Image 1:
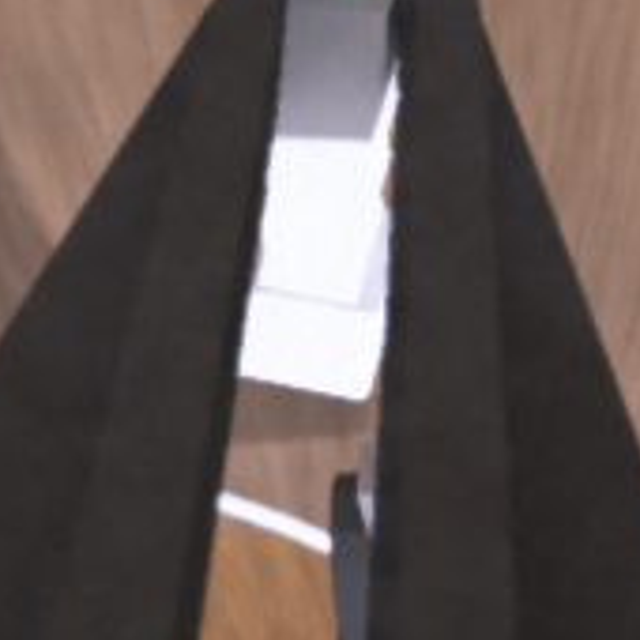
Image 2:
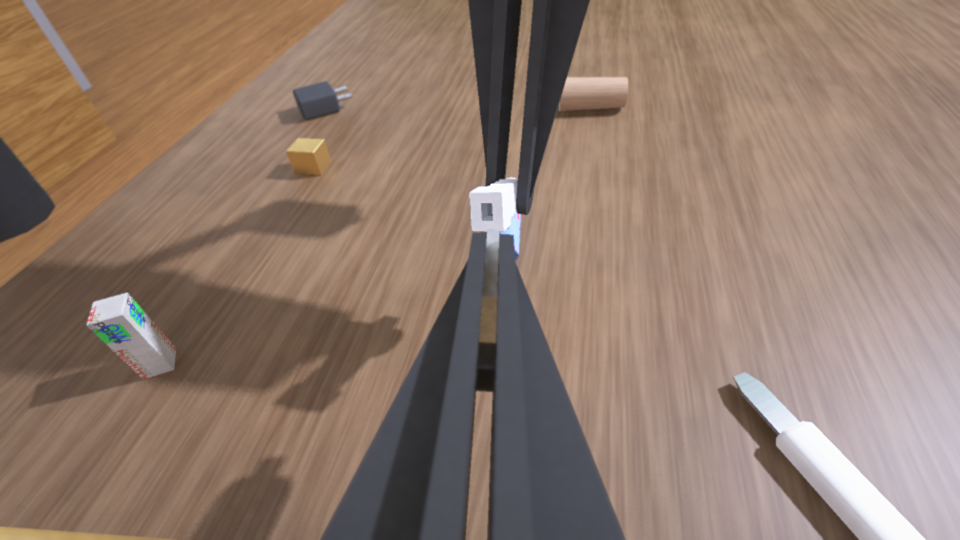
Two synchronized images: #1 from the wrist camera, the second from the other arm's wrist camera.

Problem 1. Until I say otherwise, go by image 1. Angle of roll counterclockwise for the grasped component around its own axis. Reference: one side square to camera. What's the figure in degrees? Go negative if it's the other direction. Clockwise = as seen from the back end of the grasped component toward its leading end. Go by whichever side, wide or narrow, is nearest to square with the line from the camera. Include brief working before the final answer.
Across its leading end, its midline runs from [245, 319] to [380, 347]
Square to the camera, that would run from [243, 325] to [381, 341]
So it's rolled about 8° clockwise
Answer: -8
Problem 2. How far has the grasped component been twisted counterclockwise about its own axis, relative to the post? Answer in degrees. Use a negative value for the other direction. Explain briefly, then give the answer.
Across its leading end, its midline runs from [245, 319] to [380, 347]
Matched to the post, that would run from [243, 325] to [381, 340]
So it's rolled about 8° clockwise
Answer: -8
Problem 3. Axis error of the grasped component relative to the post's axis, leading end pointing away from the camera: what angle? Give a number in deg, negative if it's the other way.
-6
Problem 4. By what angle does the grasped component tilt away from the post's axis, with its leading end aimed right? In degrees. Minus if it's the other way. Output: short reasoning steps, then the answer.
Leading end at [312, 333]
30 mm back along its center line: [339, 77]
If it were straight, that would be at [249, 115]
The difference has a component of 97.7 px right
At about 11.37 px/mm, that's 97.7 / 11.37 = 8.6 mm
Its back end leans asin(8.6 / 30) = 17° that way, so its leading end points left
Answer: -17
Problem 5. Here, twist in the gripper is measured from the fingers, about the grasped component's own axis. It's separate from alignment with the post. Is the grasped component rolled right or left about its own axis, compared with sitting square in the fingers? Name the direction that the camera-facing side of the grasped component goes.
left
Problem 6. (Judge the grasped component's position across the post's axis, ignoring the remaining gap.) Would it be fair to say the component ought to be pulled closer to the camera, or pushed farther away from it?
pulled
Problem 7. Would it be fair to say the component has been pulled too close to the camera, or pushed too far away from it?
pushed
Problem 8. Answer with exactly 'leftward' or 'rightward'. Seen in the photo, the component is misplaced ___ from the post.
leftward
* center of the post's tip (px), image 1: [377, 467]
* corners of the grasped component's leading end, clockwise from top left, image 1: [263, 269], [394, 295], [366, 402], [225, 373]
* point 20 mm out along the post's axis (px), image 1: [345, 349]
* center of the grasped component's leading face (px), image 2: [486, 212]
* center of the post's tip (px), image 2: [492, 237]
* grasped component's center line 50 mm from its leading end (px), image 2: [514, 190]
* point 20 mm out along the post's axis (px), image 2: [494, 214]
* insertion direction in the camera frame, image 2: [-0.05, 0.53, -0.85]
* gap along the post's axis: 22.4 mm
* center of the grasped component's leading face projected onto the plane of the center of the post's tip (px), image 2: [484, 238]
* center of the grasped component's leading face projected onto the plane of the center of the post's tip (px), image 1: [350, 465]
